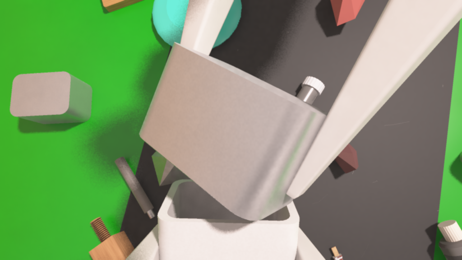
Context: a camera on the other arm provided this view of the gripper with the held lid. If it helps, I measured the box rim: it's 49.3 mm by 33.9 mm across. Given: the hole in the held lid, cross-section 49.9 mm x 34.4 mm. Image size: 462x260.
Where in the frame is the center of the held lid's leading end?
[216, 166]
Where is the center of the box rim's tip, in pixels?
[229, 198]
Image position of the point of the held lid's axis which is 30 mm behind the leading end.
[251, 91]
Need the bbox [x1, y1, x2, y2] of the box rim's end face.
[154, 179, 302, 224]
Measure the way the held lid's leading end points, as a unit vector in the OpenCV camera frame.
[-0.41, 0.88, 0.23]
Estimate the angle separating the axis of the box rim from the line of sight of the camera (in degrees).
62 degrees
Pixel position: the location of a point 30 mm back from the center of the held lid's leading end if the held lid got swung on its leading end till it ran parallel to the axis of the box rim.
[217, 83]
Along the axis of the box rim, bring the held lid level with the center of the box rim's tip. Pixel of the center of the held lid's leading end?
[216, 202]
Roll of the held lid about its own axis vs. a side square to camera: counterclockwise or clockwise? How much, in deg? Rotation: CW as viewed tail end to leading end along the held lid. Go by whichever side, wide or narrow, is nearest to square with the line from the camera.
Clockwise, 28 degrees
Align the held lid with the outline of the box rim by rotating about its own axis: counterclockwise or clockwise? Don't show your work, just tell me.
Counterclockwise
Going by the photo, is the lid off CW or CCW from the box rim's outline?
It's off 35° CW.
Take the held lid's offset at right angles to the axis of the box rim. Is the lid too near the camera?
Yes
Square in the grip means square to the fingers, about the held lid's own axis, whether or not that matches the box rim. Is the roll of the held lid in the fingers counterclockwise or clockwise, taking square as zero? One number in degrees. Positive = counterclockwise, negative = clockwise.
0
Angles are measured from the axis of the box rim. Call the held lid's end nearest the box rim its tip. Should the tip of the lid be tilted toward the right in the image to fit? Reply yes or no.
yes
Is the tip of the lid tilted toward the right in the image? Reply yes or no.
no
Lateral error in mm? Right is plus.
-4.9 mm
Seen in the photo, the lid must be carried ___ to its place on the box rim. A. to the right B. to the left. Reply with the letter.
A
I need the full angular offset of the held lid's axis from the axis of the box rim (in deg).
23 degrees
